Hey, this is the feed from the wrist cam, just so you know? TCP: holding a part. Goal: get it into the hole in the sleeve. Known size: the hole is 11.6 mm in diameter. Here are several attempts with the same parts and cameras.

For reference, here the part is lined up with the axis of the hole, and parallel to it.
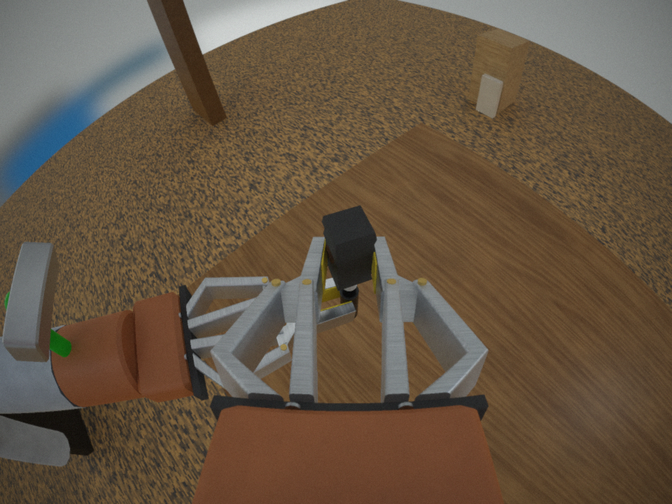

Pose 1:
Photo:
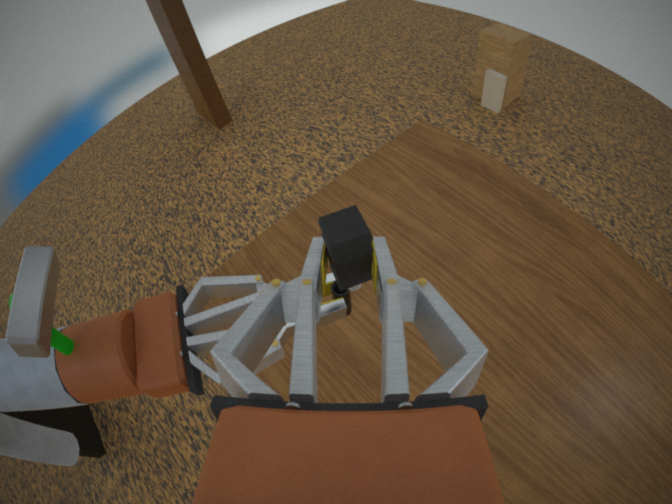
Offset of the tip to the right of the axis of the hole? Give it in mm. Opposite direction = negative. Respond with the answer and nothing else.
10.1
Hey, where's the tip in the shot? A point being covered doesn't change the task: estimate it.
(353, 284)
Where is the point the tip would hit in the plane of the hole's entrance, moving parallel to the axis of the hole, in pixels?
(354, 291)

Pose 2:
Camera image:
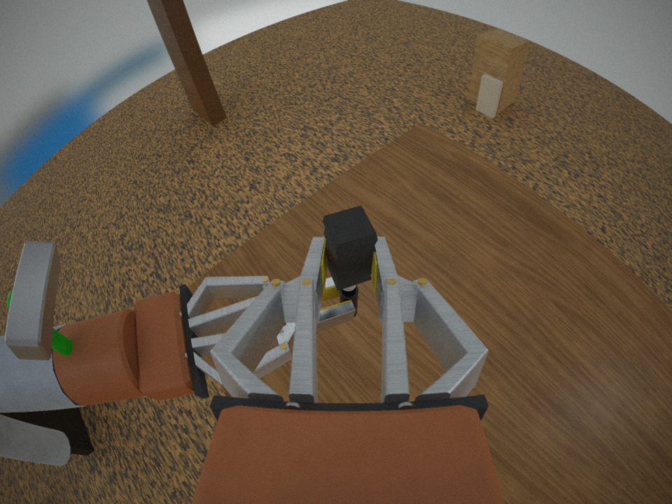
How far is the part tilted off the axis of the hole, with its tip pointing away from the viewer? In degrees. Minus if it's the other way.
0
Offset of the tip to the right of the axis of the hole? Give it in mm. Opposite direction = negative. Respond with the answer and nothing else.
-0.4
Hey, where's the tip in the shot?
(348, 284)
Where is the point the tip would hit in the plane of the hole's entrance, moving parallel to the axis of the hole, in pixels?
(348, 291)

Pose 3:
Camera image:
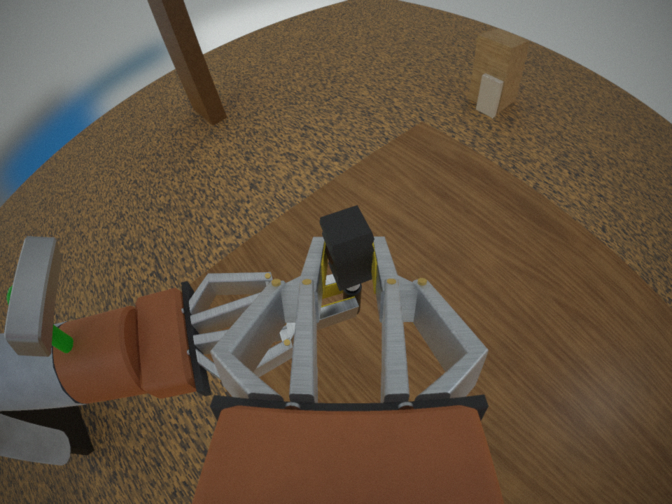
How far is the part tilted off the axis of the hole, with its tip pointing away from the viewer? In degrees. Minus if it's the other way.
0
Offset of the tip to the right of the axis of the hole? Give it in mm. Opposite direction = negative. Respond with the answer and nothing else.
0.0
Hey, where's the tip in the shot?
(352, 284)
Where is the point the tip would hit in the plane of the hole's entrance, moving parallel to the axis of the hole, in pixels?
(352, 289)

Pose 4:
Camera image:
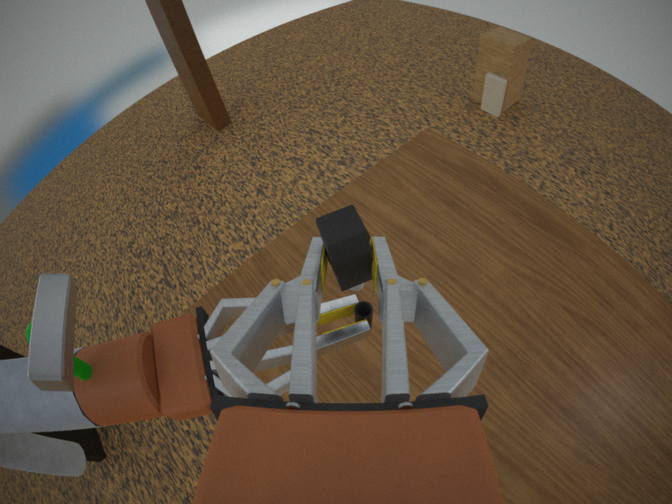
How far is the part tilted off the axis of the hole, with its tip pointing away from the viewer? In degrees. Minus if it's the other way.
0
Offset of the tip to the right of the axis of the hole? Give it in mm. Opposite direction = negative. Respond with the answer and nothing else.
-5.5
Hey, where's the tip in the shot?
(356, 284)
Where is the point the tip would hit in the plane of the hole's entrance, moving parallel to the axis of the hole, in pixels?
(356, 298)

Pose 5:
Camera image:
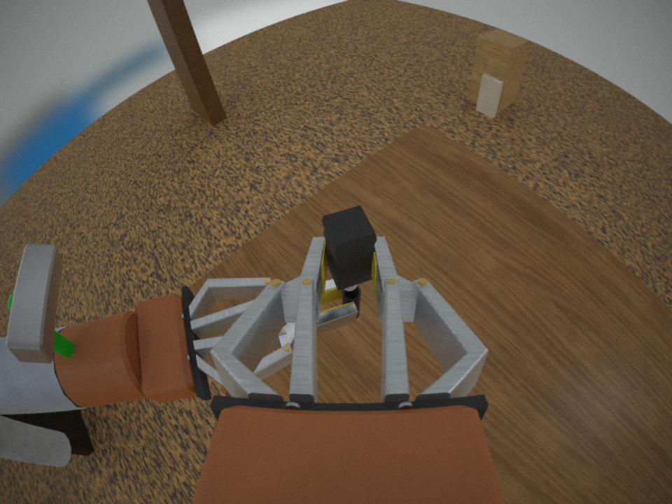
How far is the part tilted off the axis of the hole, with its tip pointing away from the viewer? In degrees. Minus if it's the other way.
0
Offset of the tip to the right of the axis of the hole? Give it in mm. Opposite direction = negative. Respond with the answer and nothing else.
-1.6
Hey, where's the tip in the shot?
(349, 284)
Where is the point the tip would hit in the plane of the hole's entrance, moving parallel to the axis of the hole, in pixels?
(349, 291)

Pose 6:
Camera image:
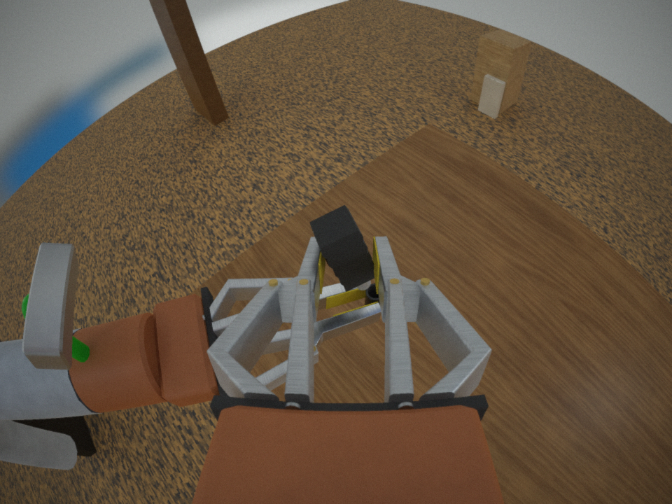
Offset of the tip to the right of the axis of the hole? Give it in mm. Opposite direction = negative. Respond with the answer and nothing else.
-9.6
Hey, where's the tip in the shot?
(363, 283)
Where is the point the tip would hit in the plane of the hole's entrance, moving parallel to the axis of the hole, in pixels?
(362, 291)

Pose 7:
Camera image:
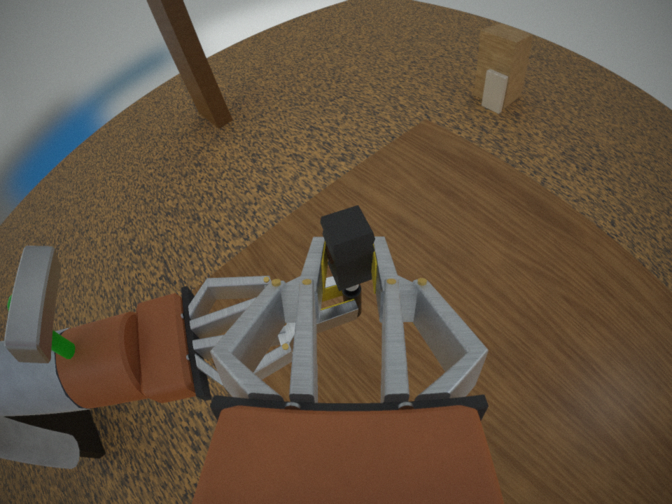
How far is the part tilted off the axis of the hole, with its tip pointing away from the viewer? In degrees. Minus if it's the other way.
0
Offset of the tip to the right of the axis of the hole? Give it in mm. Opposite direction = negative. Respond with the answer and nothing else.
0.0
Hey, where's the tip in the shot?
(351, 284)
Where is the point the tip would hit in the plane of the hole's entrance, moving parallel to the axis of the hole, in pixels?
(351, 288)
